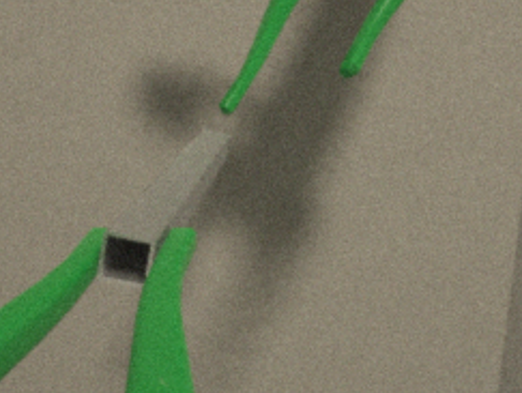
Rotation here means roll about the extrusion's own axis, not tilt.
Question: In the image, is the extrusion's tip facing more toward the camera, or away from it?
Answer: away
